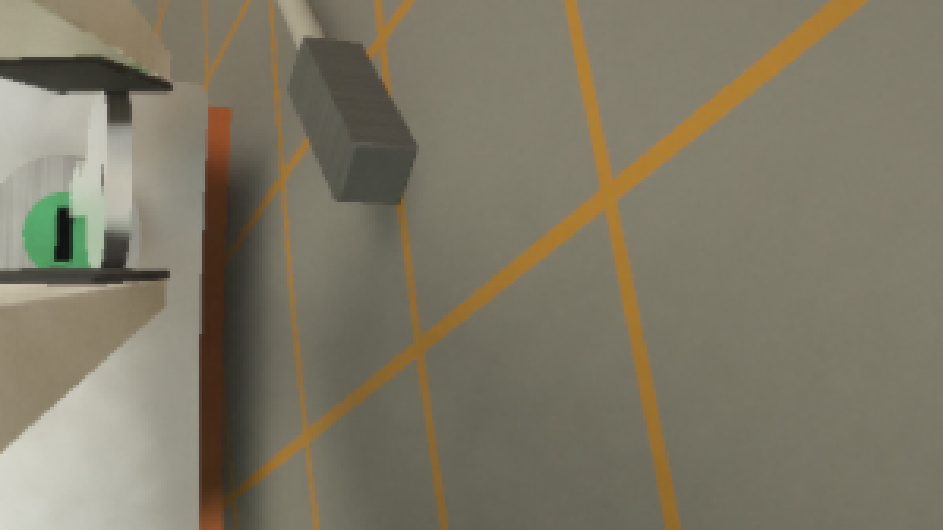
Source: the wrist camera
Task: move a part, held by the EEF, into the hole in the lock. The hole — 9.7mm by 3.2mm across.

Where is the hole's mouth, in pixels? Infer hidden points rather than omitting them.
(63, 234)
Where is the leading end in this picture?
(77, 190)
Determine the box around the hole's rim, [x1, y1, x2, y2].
[53, 206, 74, 262]
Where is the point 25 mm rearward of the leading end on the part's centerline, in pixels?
(92, 185)
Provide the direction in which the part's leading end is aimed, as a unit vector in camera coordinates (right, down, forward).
[-0.49, 0.01, 0.87]
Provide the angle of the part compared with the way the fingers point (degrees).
29
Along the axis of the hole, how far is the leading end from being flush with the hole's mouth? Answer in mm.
Can't tell exactly when looking along the axis: roughly 0 to 15 mm. A side view would settle it.
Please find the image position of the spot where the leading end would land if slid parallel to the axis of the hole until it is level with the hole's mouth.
(74, 192)
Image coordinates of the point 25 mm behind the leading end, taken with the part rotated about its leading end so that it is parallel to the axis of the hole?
(99, 176)
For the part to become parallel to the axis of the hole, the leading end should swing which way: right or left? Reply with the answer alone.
left
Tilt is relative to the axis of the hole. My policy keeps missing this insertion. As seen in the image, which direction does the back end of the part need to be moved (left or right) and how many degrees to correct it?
Right, 2 degrees
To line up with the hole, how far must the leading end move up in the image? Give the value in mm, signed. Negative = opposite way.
-7.6
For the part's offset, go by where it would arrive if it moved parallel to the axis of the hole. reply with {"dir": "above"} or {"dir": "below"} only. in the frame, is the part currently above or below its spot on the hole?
{"dir": "above"}
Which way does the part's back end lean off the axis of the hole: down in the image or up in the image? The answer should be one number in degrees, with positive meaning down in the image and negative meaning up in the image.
3
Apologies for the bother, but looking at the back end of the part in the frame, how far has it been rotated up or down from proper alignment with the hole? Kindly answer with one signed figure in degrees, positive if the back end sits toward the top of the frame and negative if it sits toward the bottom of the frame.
-3°
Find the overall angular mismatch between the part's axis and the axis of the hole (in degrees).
4
